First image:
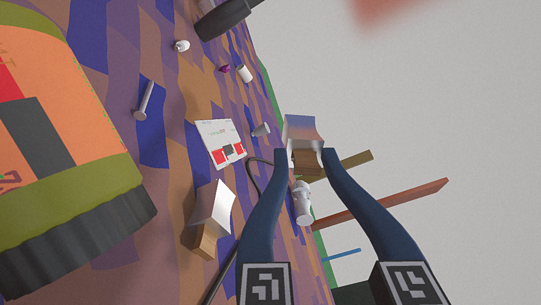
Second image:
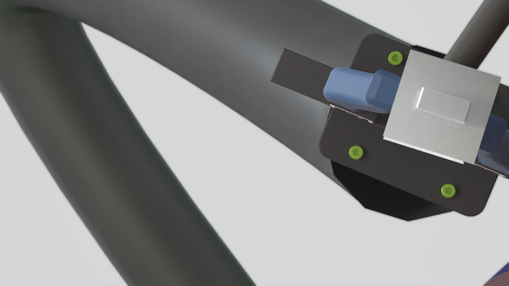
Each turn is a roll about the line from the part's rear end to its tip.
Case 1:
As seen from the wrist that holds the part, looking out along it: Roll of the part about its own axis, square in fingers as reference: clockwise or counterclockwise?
Clockwise
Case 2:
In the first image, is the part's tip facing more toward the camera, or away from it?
Away
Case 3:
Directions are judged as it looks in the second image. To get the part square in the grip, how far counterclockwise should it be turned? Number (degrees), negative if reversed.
-5
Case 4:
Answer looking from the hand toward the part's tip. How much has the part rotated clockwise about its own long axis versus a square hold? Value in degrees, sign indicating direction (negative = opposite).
5
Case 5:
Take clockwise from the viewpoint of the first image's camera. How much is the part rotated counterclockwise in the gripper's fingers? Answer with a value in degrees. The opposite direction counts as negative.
-5
